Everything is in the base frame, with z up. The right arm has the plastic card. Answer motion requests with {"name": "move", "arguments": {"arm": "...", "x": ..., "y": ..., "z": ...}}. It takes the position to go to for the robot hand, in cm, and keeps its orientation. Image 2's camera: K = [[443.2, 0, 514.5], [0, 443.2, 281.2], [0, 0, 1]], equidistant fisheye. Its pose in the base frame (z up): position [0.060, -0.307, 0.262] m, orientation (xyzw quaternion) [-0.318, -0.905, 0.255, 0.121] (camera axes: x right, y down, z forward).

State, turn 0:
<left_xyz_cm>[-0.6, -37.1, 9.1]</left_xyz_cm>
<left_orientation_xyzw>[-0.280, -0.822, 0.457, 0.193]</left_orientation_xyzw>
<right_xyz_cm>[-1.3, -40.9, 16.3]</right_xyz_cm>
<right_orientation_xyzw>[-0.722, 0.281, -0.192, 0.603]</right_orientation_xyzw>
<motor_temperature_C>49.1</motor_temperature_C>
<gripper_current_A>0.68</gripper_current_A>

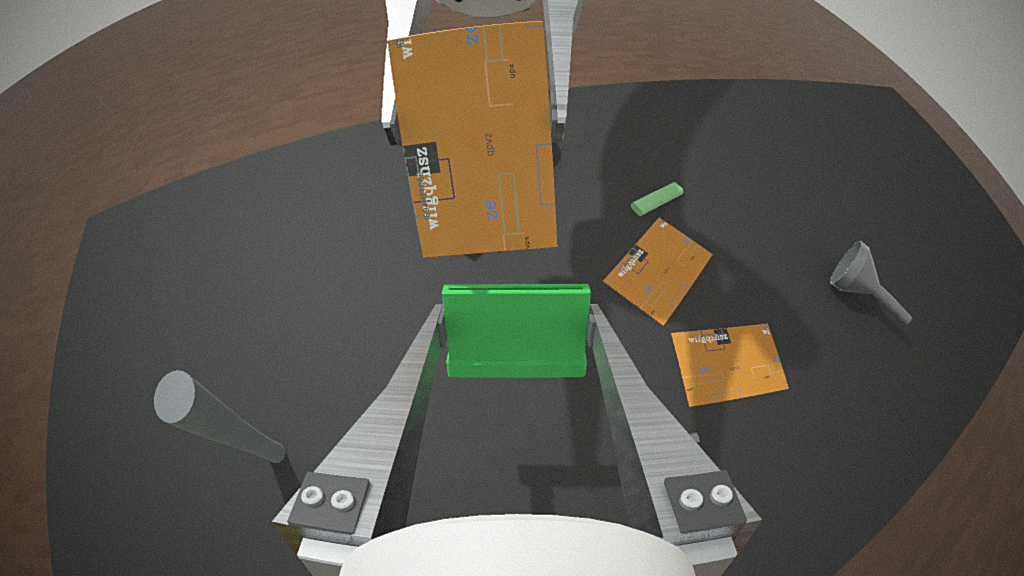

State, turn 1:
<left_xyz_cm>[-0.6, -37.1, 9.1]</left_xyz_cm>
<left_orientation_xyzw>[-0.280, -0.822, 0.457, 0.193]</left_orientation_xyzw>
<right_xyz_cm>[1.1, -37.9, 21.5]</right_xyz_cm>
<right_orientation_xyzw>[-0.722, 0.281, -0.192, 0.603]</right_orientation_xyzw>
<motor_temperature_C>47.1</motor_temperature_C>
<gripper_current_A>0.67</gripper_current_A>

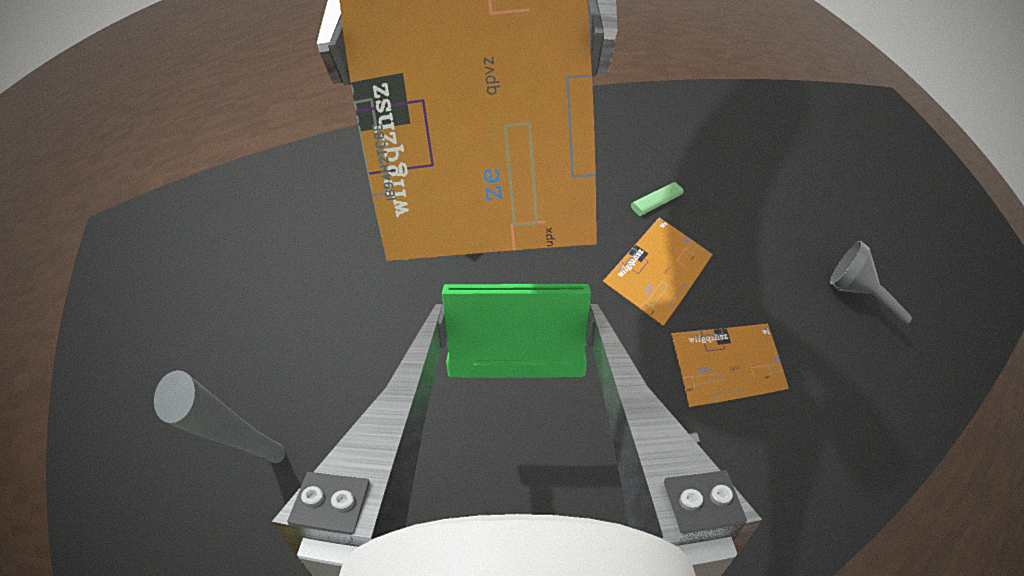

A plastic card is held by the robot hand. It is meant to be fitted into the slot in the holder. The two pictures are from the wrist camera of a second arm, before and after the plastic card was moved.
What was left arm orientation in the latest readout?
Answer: [-0.280, -0.822, 0.457, 0.193]
